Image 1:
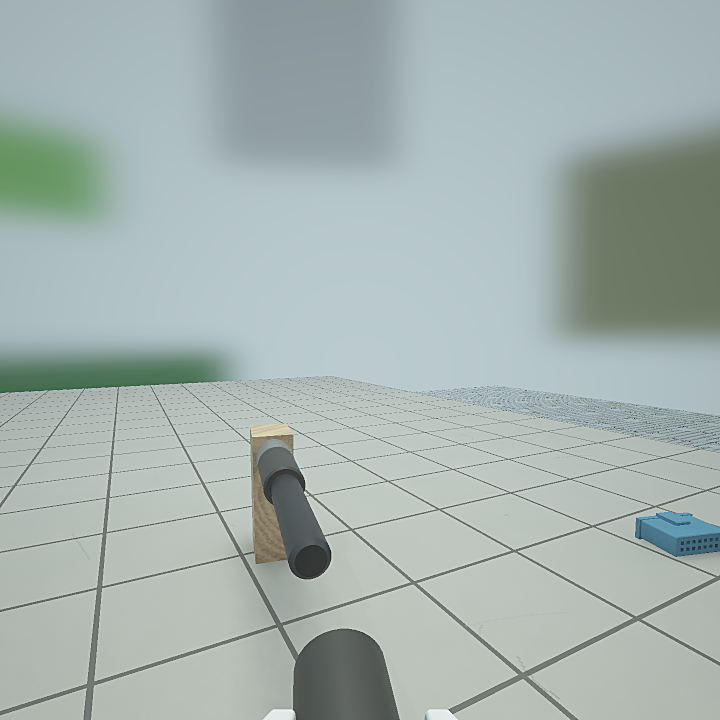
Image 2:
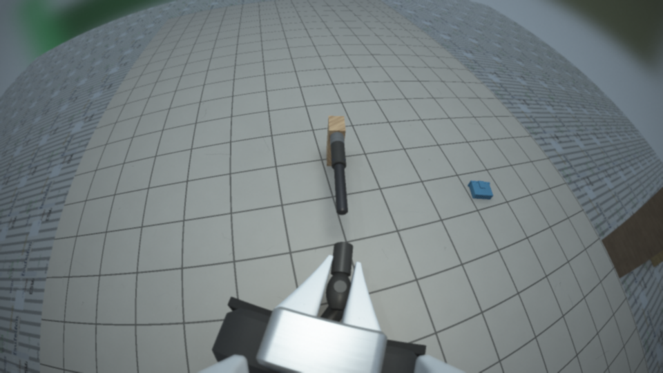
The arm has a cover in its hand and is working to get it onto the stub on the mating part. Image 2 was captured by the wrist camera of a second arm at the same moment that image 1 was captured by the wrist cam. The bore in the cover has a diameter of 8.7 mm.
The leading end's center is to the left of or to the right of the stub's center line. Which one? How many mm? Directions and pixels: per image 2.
Left, 0.6 mm

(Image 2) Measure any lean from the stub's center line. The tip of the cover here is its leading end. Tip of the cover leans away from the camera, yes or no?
No

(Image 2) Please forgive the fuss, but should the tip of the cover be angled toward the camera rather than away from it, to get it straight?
No

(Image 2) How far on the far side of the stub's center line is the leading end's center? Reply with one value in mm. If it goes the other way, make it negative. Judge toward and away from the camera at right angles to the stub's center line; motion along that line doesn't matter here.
4.2

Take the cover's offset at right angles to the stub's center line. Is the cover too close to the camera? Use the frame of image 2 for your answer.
No.

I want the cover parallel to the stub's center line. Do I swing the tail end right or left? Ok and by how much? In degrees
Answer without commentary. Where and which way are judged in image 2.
Right, 9°

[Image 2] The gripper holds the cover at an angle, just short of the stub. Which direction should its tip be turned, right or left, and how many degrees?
Left, 9 degrees

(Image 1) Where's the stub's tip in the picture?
[311, 561]

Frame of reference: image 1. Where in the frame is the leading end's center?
[339, 669]

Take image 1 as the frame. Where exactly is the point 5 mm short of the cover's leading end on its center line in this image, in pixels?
[343, 699]

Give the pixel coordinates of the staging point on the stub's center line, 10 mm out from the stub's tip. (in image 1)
[321, 590]

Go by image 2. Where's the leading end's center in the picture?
[343, 245]

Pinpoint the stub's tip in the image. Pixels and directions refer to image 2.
[342, 212]

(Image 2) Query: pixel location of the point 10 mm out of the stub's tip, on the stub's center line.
[343, 225]

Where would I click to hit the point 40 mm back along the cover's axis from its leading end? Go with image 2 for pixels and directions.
[337, 305]

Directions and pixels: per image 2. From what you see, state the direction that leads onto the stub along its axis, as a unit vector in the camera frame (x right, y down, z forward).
[-0.04, -0.80, 0.60]

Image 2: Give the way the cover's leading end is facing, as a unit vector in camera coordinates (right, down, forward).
[0.11, -0.82, 0.57]

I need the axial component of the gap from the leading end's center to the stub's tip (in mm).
22.6 mm

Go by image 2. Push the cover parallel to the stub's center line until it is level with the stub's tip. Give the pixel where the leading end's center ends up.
[341, 216]

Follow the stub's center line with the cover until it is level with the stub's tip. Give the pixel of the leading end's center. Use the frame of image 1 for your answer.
[311, 582]
